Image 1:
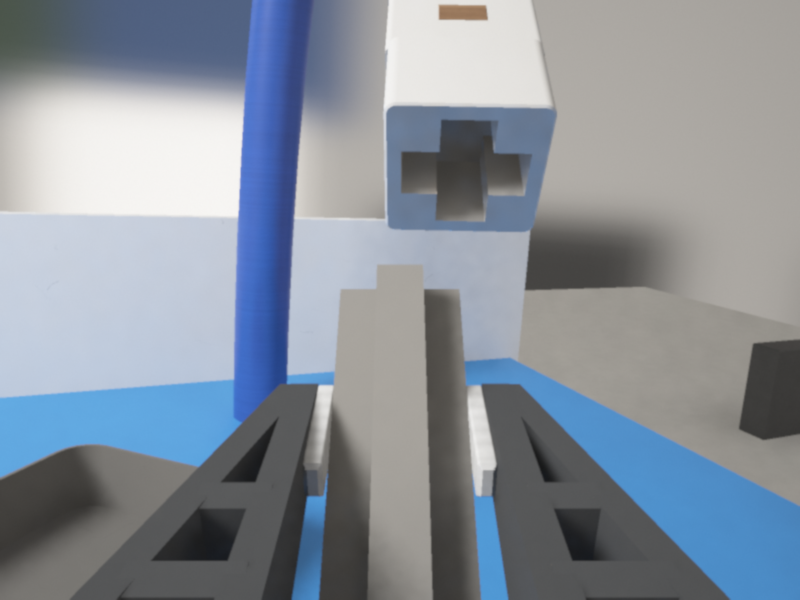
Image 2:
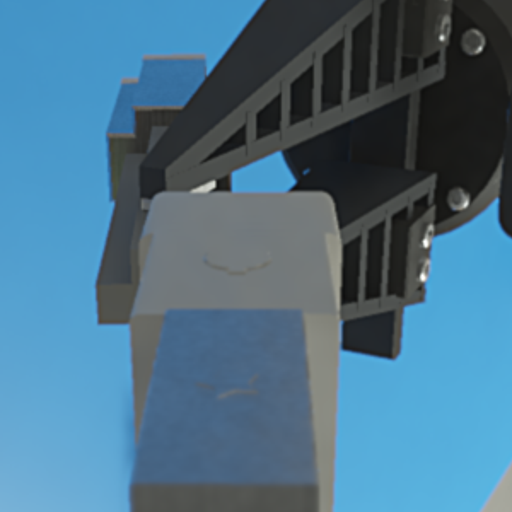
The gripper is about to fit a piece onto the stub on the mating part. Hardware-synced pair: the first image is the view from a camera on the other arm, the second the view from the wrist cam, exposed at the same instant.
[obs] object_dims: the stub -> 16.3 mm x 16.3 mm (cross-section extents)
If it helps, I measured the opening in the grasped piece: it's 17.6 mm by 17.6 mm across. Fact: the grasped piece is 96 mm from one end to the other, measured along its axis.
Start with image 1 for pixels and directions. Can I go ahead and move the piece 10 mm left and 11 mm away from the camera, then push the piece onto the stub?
Not yet. Swing the piece's back end 2° toward the camera, pivoting on its leading end. Then make that move, and guide it straight on.

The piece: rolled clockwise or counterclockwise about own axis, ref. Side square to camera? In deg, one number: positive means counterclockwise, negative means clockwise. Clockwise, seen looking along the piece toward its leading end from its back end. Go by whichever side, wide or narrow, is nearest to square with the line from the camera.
+7

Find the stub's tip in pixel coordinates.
(400, 302)

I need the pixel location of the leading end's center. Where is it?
(464, 174)

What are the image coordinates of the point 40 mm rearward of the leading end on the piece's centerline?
(456, 29)

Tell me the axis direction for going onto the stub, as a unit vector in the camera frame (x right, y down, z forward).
[0.00, 0.79, -0.62]

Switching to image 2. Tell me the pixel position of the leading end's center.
(242, 277)

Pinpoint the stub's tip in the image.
(154, 304)

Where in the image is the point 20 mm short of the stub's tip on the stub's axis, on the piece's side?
(147, 366)

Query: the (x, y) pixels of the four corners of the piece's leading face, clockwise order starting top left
(151, 191), (333, 191), (328, 358), (158, 358)

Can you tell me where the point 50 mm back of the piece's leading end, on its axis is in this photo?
(233, 473)

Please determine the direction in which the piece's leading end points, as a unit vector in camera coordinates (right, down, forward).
[0.02, -0.46, 0.89]

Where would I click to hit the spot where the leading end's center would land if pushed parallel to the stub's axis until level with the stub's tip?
(240, 242)

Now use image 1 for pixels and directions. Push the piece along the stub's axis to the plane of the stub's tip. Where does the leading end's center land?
(470, 244)

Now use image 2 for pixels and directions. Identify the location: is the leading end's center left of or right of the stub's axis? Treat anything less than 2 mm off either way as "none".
Right

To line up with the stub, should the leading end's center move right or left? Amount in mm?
Left, 12 mm
